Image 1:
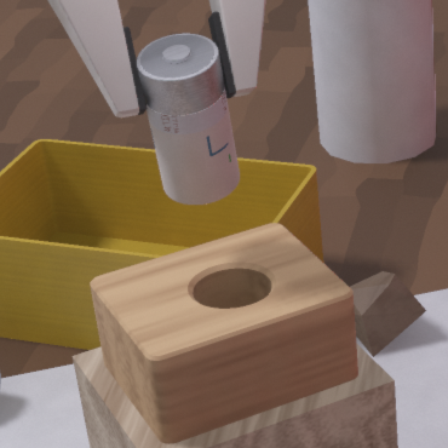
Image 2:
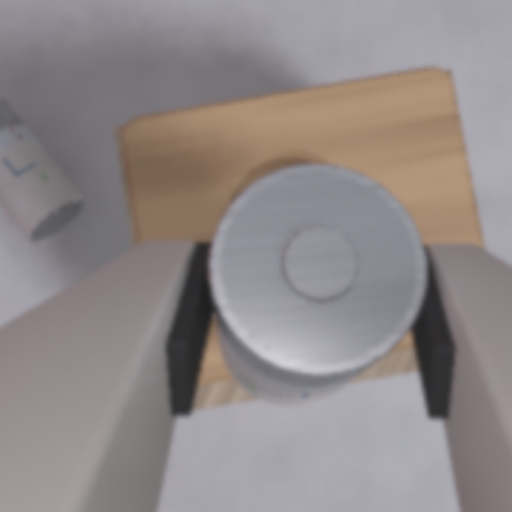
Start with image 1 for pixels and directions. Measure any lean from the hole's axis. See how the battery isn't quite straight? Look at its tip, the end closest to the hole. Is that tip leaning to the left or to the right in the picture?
Right
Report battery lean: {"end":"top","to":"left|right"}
{"end":"top","to":"left"}
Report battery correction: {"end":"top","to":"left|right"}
{"end":"top","to":"right"}
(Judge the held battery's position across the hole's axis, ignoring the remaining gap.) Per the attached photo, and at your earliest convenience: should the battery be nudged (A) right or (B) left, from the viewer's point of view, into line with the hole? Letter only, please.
A
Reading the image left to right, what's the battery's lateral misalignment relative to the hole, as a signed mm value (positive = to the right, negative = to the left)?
-5.8 mm
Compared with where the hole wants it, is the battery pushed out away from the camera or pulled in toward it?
Pushed out
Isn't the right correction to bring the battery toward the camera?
Yes
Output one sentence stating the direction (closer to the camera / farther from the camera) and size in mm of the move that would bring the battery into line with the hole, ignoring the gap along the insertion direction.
Move it 23.6 mm closer to the camera.
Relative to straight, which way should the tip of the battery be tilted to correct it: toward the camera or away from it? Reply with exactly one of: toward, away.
toward
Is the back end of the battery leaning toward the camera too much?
Yes
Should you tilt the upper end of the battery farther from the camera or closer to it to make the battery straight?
farther
